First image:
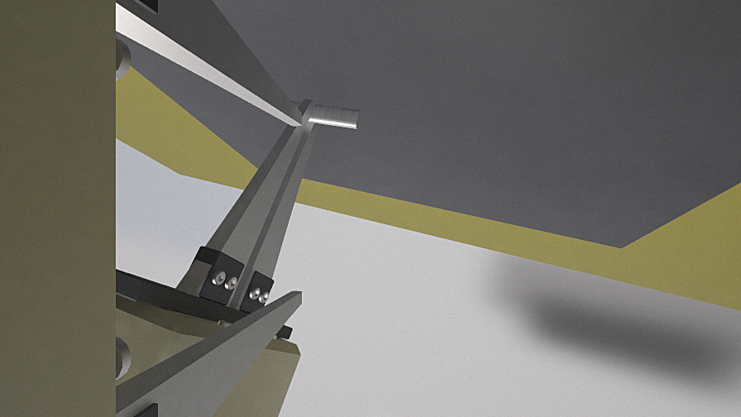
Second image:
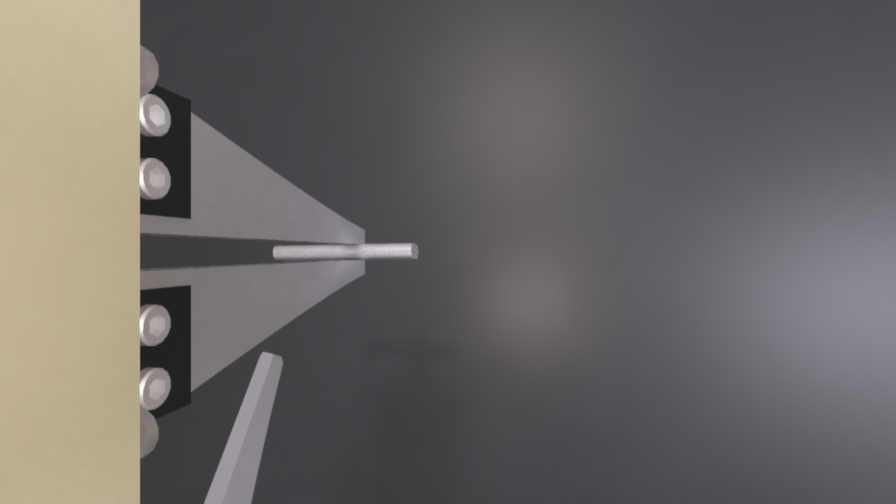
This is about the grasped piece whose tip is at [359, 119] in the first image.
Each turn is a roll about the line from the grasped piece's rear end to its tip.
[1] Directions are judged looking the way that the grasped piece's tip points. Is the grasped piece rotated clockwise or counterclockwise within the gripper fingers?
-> Clockwise
